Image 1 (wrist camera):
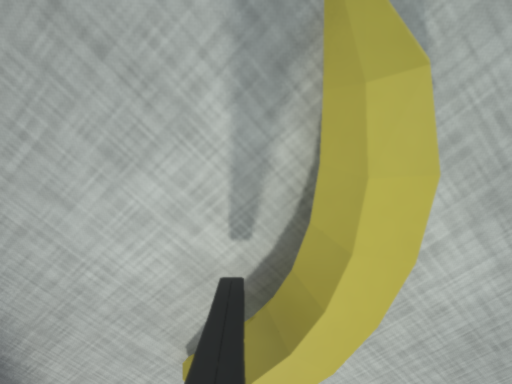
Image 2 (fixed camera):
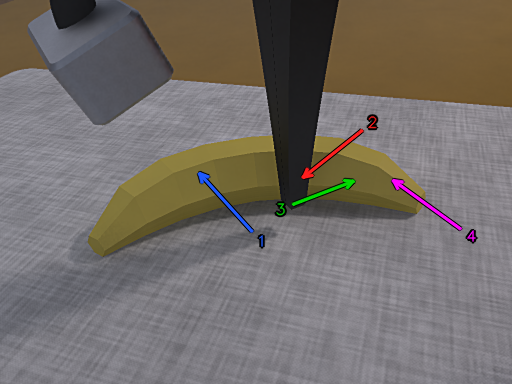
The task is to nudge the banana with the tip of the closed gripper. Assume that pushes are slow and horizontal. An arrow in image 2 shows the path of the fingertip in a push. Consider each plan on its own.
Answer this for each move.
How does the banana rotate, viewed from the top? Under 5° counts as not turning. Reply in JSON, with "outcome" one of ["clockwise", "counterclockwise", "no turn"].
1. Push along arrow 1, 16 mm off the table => {"outcome": "clockwise"}
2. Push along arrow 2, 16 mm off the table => {"outcome": "clockwise"}
